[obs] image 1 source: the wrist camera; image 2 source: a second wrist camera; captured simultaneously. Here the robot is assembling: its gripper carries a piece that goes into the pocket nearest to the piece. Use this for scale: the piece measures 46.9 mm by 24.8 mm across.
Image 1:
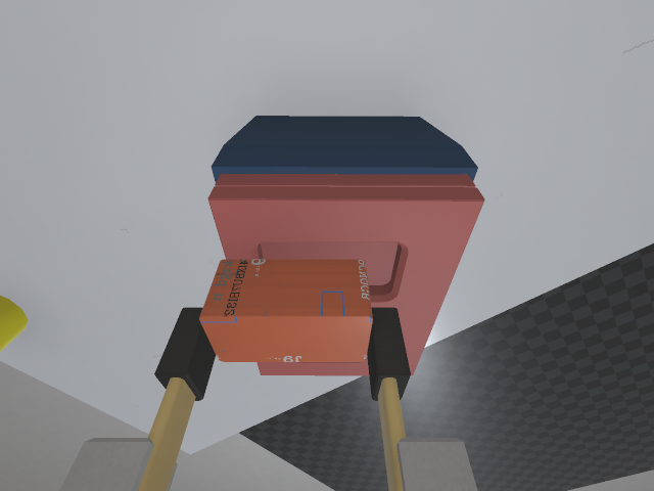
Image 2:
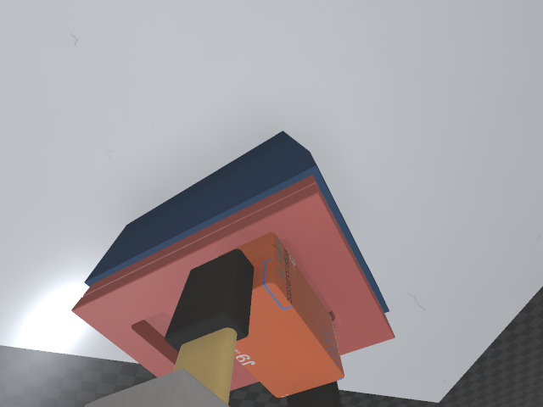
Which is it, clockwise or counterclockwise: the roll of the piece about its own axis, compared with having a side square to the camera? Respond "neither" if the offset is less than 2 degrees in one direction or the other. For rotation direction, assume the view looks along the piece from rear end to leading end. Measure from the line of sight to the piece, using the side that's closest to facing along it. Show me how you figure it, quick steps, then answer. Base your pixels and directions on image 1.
Across its leading end, its midline runs from (226, 284) to (363, 284)
Square to the camera, that would run from (225, 278) to (361, 290)
So it's rolled about 8° counterclockwise
Answer: counterclockwise
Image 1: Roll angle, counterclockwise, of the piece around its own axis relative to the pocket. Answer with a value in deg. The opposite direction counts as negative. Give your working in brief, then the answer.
Across its leading end, its midline runs from (226, 284) to (363, 284)
Matched to the pocket, that would run from (226, 284) to (363, 284)
So it's rolled about 0°
Answer: 0
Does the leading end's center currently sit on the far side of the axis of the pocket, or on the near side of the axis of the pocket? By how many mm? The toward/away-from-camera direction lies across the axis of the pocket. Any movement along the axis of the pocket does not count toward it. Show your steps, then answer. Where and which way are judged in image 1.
Image 1: leading end at (294, 284), pocket at (329, 274)
Image 2: leading end at (275, 291), pocket at (282, 298)
Let g be the gap along the axis, d the offset away from image 1's camera, and s the offset to the right in image 1
s ≈ -12.0 mm
In image 1 it looks 3.4 mm out along the axis: 0.73 g + 0.68 d + 0.05 s = 3.4
In image 2 it looks -2.6 mm across the axis (right is positive): -0.92 d + 0.39 s = -2.6
Solving: g = 7.6 mm, d = -2.3 mm
Answer: near side, 2.3 mm
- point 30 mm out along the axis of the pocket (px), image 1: (329, 349)
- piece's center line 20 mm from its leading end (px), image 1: (289, 336)
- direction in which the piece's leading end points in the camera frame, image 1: [0.00, -0.67, 0.74]
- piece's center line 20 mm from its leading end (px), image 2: (275, 343)
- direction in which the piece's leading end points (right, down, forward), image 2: [0.00, -0.46, 0.89]
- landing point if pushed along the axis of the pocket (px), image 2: (274, 276)
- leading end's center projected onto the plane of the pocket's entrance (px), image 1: (296, 268)
